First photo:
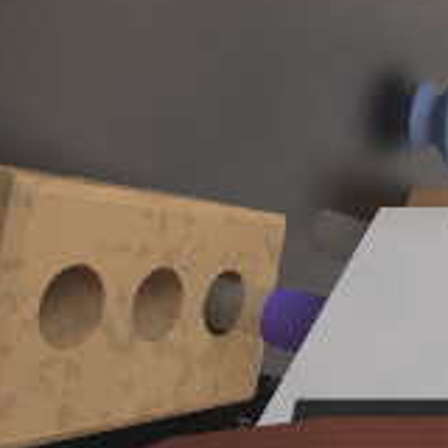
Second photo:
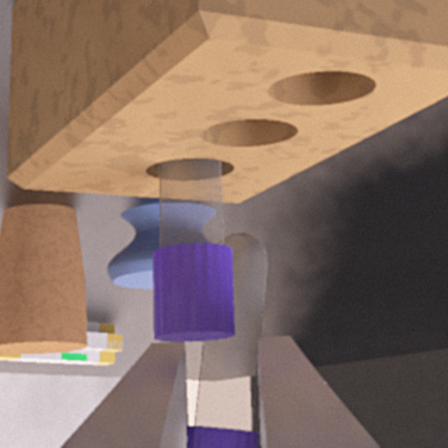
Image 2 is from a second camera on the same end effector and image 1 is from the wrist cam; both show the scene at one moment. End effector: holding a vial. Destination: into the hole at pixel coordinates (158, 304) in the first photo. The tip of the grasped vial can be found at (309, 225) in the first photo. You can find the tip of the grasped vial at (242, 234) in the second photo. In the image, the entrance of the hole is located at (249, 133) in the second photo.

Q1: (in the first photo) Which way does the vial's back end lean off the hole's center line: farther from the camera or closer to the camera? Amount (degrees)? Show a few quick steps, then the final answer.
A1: Leading end at (309, 225)
10 mm back along its center line: (355, 241)
If it were straight, that would be at (355, 235)
The difference has a component of 2.0 px farther from the camera
At about 2.37 px/mm, that's 2.0 / 2.37 = 0.8 mm
Its back end leans asin(0.8 / 10) = 5° that way, so its leading end points closer to the camera
Answer: Farther, 5°
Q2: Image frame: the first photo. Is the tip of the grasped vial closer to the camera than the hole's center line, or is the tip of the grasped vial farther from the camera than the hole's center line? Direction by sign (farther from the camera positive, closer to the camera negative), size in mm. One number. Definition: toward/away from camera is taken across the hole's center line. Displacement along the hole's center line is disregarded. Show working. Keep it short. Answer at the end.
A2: The first photo: leading end at (309, 225), hole at (158, 304)
The second photo: leading end at (242, 234), hole at (249, 133)
Let g be the gap along the axis, d the offset away from the first photo's camera, and s the offset downward in the first photo
s ≈ -19.0 mm
In the first photo it looks 22.6 mm out along the axis: 0.79 g + 0.61 d + 0.05 s = 22.6
In the second photo it looks -1.7 mm across the axis (right is positive): -0.54 d - 0.84 s = -1.7
Solving: g = 4.6 mm, d = 32.7 mm
Answer: +32.7
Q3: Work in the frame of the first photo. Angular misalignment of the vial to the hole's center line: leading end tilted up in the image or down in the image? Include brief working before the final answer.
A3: Leading end at (309, 225)
10 mm back along its center line: (355, 241)
If it were straight, that would be at (355, 235)
The difference has a component of 6.1 px down in the image
At about 5.29 px/mm, that's 6.1 / 5.29 = 1.2 mm
Its back end leans asin(1.2 / 10) = 7° that way, so its leading end points up in the image
Answer: Up
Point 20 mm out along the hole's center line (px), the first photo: (265, 332)
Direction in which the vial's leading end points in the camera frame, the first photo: [-0.91, -0.30, 0.29]
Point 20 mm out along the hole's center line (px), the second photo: (257, 299)
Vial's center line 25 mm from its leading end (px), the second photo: (225, 407)
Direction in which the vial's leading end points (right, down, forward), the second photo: [0.09, -0.93, 0.36]
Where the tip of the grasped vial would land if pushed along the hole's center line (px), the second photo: (241, 204)
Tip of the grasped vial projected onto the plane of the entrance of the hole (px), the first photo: (289, 221)
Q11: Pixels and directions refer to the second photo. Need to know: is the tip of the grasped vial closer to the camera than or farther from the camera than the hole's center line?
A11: Farther
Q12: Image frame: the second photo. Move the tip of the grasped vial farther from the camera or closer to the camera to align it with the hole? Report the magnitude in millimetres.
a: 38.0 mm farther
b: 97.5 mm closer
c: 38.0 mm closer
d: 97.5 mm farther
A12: c
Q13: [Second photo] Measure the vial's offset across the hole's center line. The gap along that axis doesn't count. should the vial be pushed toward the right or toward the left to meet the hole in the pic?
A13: toward the right
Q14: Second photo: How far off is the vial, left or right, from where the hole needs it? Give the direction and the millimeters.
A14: 1.5 mm left
